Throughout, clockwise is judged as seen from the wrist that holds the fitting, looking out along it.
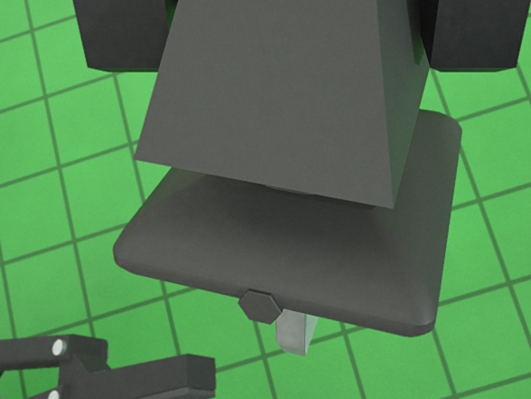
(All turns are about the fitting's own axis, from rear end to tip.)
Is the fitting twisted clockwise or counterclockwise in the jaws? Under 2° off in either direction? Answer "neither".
clockwise
